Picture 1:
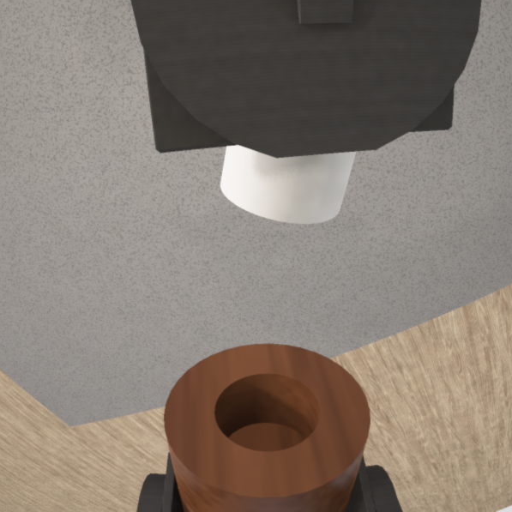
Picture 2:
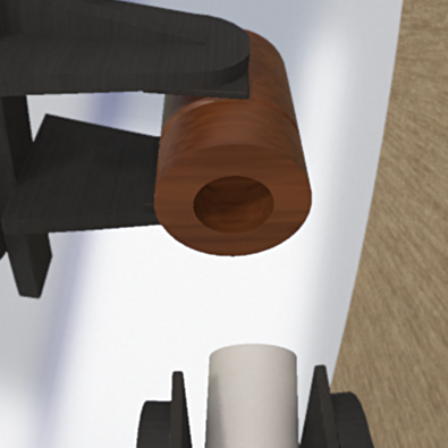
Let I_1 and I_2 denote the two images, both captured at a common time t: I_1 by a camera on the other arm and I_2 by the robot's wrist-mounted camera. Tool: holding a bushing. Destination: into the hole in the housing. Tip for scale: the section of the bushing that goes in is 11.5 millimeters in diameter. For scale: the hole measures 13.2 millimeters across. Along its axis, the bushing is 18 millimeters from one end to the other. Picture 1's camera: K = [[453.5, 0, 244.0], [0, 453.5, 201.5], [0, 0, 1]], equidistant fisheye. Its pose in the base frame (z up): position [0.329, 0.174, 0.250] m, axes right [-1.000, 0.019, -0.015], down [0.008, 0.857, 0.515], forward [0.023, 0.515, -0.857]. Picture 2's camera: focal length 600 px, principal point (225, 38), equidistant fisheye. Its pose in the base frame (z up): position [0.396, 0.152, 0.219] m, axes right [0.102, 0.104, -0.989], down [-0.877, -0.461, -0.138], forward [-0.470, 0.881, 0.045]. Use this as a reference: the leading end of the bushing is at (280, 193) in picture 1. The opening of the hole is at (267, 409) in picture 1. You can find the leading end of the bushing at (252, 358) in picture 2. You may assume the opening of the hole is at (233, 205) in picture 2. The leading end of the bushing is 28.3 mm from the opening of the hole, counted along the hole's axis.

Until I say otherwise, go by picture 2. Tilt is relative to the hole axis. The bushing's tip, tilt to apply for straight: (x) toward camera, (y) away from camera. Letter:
y

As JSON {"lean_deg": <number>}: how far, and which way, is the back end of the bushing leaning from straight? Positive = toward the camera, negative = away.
{"lean_deg": -10}

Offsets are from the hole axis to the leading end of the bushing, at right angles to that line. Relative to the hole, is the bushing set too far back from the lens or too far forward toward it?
Too far back from the lens, 1 mm.

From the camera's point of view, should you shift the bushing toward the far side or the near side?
The near side

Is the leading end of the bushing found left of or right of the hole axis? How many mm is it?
Right, 1 mm

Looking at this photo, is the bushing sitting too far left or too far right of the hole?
It's sitting too far right.

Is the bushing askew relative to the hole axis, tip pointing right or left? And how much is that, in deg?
Right, 4°
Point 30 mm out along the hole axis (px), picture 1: (270, 182)
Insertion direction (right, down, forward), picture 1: [0.02, 0.92, 0.40]
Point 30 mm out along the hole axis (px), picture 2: (242, 365)
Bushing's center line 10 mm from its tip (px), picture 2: (251, 430)
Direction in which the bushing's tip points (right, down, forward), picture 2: [0.03, -0.63, 0.78]
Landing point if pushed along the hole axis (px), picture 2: (242, 210)
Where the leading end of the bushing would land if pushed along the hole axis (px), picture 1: (275, 400)
